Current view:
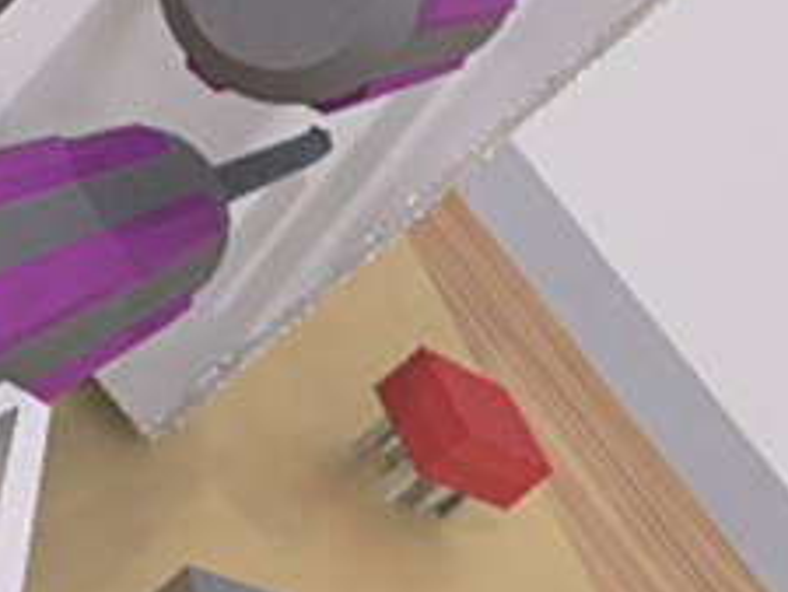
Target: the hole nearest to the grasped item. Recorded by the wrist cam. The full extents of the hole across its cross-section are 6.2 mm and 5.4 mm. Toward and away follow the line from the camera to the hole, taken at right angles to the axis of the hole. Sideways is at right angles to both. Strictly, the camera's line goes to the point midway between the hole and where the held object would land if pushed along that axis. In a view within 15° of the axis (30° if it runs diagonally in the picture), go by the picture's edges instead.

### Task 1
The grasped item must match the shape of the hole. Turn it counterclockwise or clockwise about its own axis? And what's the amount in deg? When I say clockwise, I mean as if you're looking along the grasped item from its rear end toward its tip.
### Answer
clockwise, 20 deg
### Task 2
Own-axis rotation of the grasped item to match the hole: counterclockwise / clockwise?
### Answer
clockwise
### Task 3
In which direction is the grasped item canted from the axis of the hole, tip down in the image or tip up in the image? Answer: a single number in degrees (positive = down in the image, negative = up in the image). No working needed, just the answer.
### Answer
0
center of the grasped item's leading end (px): [311, 147]
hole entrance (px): [315, 143]
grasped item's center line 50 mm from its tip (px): [216, 187]
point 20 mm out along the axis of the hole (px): [283, 156]
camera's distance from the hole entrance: 26.6 cm
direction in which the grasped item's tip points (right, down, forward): [0.04, -0.04, 1.00]
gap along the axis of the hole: 6.5 mm
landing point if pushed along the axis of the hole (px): [321, 143]
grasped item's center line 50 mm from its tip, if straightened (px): [216, 187]
